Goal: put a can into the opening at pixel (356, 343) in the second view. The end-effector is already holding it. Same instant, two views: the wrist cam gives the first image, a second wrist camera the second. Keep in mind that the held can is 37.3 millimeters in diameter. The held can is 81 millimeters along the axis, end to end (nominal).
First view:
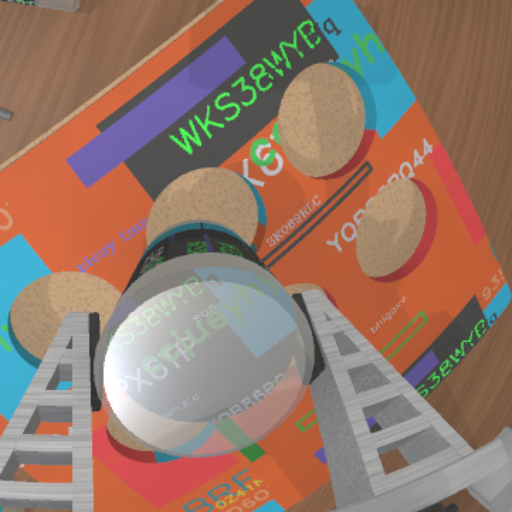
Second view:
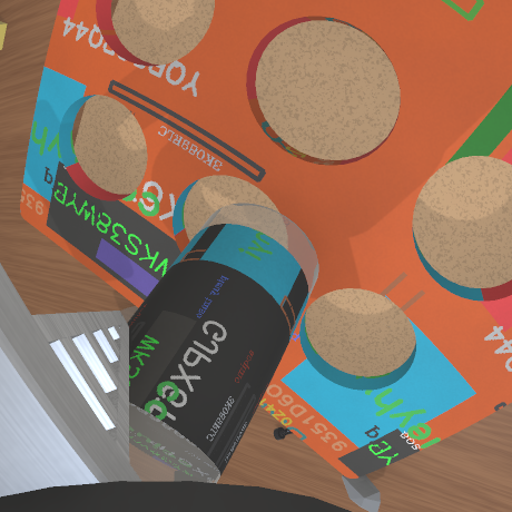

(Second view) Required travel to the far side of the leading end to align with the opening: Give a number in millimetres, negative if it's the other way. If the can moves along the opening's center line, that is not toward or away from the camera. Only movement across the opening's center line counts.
19.8
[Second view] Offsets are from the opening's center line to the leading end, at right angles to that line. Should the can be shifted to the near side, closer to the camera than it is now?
No
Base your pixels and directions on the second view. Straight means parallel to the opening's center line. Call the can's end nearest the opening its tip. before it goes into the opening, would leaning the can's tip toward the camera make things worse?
yes
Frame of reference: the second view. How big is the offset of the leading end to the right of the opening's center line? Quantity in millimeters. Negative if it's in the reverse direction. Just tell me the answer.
-40.2
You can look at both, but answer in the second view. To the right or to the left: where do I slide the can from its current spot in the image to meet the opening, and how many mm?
To the right, 40.2 mm
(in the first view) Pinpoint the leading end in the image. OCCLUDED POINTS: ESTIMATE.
x=196, y=274
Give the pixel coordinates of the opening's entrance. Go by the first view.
x=70, y=326
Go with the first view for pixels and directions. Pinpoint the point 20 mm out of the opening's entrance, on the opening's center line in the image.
x=70, y=354
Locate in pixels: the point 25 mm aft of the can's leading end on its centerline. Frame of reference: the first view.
x=198, y=293
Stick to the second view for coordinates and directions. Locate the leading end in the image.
x=261, y=251
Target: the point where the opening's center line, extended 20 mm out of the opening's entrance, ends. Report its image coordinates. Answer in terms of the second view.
x=345, y=382
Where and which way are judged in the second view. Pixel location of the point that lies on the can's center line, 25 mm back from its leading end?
x=226, y=309
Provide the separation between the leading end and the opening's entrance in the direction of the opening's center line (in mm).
7.1
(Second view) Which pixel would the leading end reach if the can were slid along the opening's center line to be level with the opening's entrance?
x=268, y=242
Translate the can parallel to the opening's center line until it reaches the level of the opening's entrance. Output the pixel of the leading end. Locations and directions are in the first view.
x=191, y=267
